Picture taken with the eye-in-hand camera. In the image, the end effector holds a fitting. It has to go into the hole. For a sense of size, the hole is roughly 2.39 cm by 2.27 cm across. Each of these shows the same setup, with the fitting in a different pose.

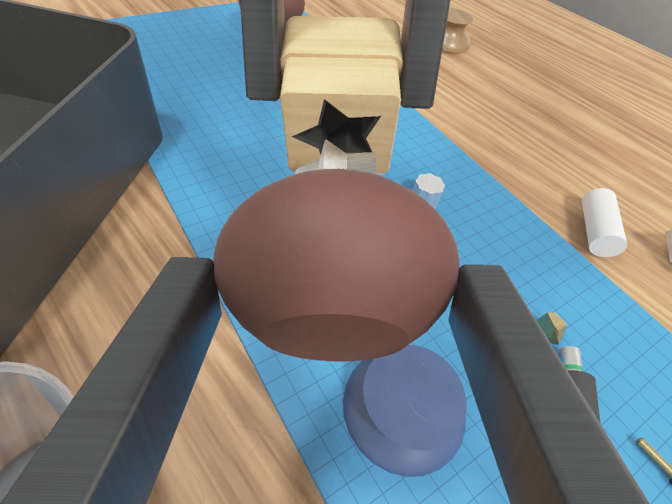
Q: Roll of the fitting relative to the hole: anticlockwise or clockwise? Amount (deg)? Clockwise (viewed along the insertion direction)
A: 0°

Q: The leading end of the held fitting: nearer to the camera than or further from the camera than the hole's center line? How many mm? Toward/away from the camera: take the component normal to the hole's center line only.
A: 0.0 mm

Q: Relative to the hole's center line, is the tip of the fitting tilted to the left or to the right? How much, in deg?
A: 0°

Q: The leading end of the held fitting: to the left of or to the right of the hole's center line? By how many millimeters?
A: 0.0 mm

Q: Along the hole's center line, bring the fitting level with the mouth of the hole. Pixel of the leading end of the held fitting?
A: x=339, y=137

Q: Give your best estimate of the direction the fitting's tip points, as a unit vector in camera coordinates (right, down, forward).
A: [0.02, -0.85, 0.53]

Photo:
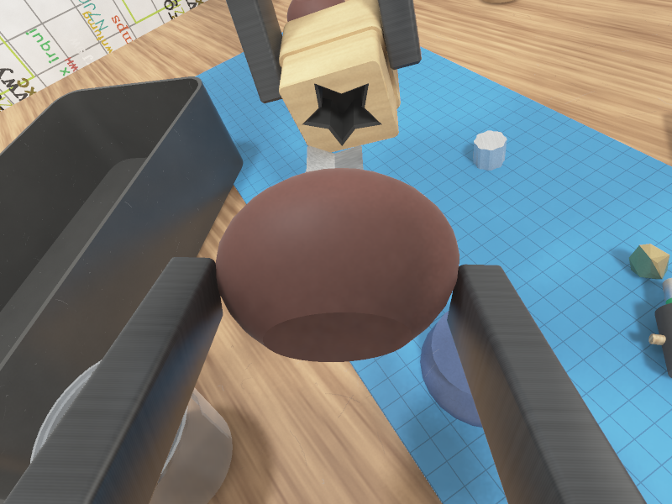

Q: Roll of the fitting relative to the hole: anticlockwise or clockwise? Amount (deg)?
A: 1° clockwise

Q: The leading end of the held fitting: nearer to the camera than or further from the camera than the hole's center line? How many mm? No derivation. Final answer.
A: 4.9 mm nearer

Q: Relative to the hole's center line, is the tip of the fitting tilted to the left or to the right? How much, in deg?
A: 2° left

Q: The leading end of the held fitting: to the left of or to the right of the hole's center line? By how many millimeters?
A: 1.7 mm left

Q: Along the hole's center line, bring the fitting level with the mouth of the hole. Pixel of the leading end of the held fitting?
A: x=336, y=101

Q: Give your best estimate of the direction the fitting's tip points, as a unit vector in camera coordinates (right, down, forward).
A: [-0.01, -0.84, 0.54]

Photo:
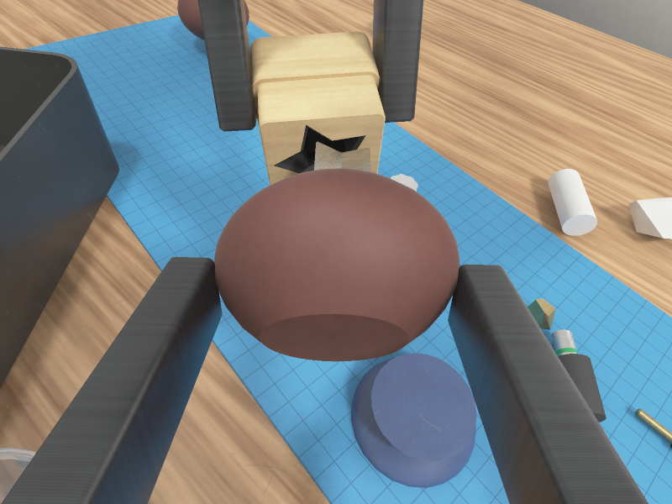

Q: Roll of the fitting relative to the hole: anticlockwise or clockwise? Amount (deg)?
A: 11° anticlockwise

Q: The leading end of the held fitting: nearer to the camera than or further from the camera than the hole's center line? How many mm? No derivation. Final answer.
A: 0.5 mm further

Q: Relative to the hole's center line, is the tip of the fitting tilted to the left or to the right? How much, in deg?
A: 9° right

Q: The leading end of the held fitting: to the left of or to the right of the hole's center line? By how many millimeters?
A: 3.7 mm right

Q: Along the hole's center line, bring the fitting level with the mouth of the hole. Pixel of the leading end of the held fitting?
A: x=336, y=160

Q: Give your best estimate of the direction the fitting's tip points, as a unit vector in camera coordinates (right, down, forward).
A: [0.02, -0.85, 0.53]

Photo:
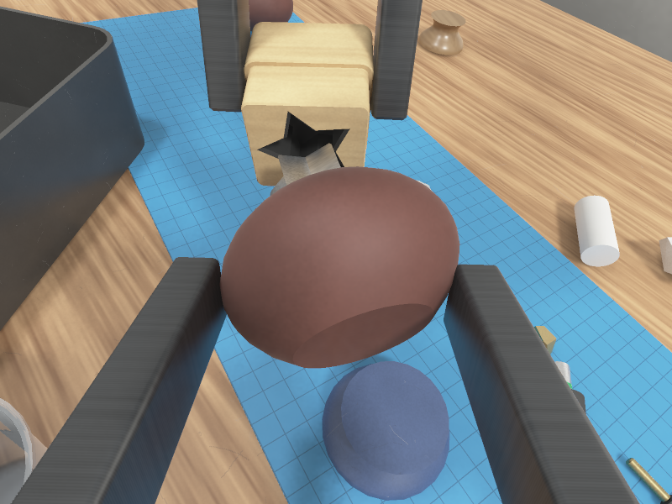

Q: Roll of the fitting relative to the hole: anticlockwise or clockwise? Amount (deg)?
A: 21° anticlockwise

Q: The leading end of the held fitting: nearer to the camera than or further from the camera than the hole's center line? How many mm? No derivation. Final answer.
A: 2.8 mm further

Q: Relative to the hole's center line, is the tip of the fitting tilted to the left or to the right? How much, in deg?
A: 18° left

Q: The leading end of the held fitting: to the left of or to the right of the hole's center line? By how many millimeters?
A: 0.4 mm right

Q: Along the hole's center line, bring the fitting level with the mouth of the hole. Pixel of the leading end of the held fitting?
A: x=308, y=158

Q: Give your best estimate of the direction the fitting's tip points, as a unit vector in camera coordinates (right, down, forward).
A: [-0.28, -0.81, 0.51]

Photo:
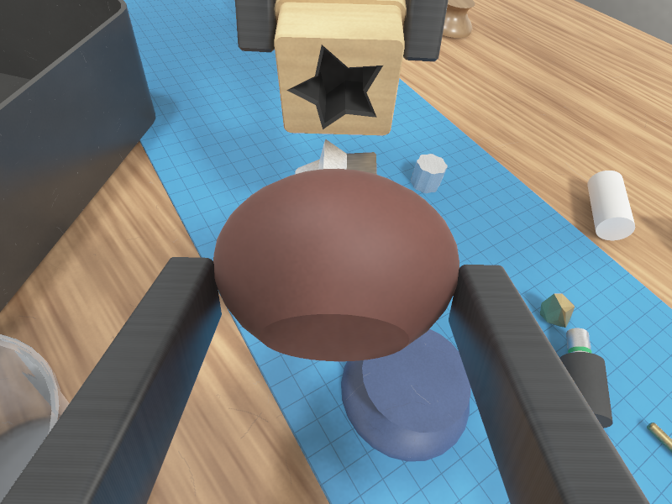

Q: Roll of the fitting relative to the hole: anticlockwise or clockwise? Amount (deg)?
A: 0°

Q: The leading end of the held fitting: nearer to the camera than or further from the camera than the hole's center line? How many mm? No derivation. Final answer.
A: 12.7 mm further

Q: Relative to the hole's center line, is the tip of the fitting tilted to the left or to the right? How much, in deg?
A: 0°

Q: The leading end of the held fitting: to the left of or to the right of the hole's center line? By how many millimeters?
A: 0.8 mm right

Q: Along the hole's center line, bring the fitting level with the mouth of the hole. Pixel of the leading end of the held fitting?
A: x=339, y=127

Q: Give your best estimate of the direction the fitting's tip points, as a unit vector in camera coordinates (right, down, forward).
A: [0.02, -0.85, 0.53]

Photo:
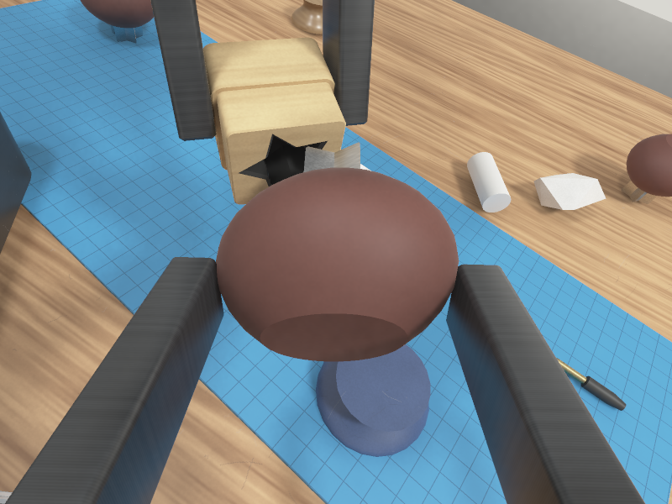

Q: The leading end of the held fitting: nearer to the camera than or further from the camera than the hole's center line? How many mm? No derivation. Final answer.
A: 1.7 mm nearer

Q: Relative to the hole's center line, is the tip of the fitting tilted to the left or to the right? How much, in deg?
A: 17° right

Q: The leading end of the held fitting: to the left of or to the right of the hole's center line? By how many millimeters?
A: 13.6 mm right

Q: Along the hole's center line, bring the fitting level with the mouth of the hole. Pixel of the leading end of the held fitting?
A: x=329, y=147

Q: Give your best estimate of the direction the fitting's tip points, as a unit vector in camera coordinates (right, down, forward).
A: [0.02, -0.85, 0.53]

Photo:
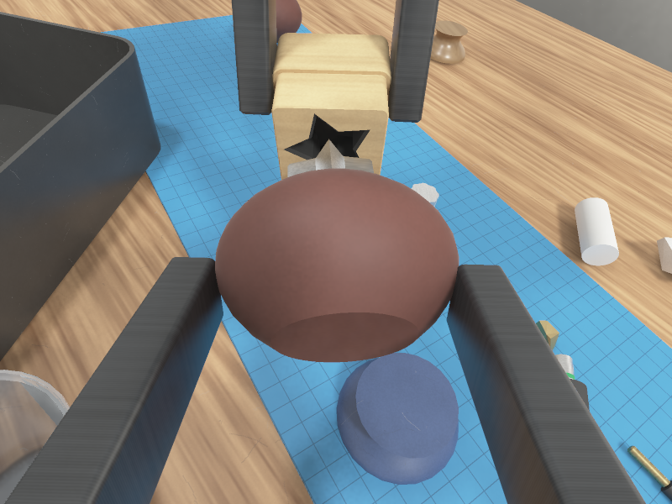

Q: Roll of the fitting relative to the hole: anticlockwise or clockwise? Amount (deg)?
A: 17° clockwise

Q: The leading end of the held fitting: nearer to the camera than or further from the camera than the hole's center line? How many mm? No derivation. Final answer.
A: 3.7 mm nearer

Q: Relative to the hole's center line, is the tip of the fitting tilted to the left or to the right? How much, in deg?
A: 6° left

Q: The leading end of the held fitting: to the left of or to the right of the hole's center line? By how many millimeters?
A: 0.2 mm right

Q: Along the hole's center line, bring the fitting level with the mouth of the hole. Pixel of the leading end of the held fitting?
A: x=331, y=141

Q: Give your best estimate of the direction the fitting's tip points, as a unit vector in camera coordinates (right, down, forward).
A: [-0.08, -0.84, 0.54]

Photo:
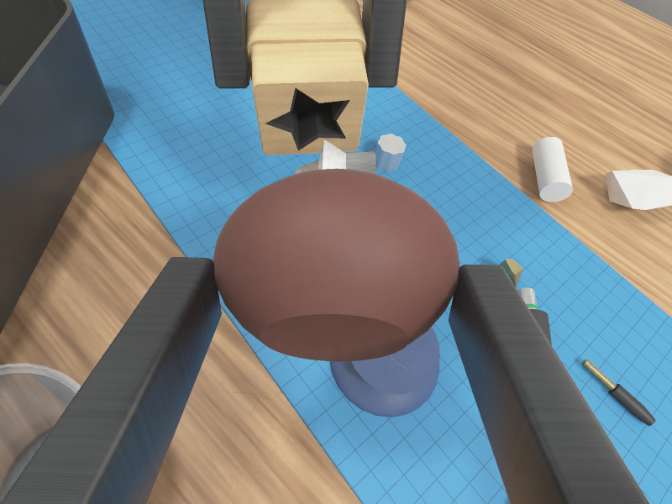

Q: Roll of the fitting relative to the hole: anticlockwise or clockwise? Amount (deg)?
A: 3° anticlockwise

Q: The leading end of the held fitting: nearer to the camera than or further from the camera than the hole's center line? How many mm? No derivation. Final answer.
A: 3.1 mm nearer

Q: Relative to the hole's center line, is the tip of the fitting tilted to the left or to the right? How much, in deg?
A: 7° right

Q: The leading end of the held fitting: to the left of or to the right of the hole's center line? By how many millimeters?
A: 6.6 mm right

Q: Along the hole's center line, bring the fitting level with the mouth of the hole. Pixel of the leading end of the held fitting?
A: x=331, y=112

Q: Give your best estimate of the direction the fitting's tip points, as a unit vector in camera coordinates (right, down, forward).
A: [0.02, -0.85, 0.53]
